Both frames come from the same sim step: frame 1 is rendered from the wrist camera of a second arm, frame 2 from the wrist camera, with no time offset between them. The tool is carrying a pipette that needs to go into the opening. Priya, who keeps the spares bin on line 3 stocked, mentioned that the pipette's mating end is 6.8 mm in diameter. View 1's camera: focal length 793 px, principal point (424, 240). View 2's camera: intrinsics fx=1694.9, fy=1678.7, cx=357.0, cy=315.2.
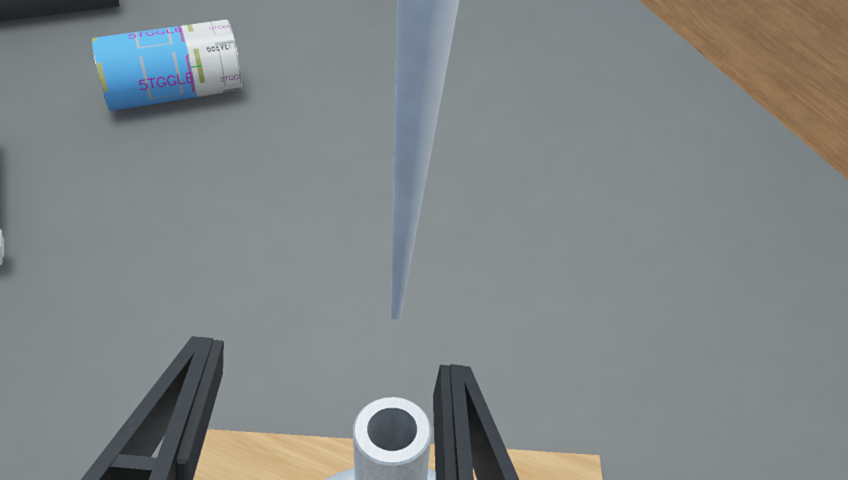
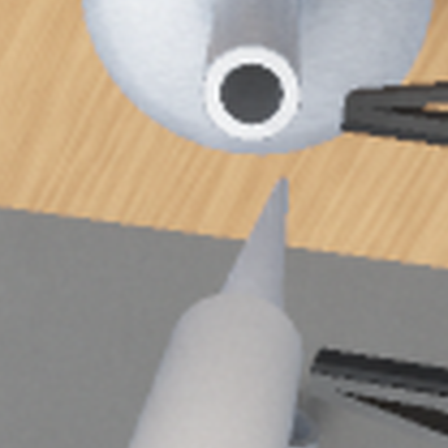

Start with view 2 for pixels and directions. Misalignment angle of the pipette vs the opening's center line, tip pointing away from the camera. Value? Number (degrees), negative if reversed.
3.4

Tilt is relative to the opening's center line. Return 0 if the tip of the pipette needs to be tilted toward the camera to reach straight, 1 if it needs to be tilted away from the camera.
0

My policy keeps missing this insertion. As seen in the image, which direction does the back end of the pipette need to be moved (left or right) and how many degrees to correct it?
Right, 4.4 degrees

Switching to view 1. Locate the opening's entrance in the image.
(392, 428)

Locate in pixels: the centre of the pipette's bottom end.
(395, 315)

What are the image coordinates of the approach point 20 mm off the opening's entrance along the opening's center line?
(394, 354)

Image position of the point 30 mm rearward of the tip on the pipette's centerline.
(415, 118)

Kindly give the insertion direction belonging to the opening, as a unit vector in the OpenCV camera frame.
[-0.04, 0.71, 0.70]

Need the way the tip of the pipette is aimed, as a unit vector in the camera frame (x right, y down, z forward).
[-0.09, 0.77, 0.64]

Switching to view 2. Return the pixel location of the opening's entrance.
(251, 94)

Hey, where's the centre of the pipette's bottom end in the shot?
(283, 182)

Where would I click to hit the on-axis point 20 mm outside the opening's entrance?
(248, 142)

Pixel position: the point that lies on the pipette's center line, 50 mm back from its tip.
(238, 347)

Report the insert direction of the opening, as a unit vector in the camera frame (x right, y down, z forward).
[-0.04, -0.41, 0.91]

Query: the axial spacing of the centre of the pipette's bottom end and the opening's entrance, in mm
33.5 mm

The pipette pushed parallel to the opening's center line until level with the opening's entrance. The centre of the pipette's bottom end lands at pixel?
(283, 96)

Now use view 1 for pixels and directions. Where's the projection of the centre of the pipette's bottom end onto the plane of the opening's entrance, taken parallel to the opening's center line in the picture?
(392, 450)
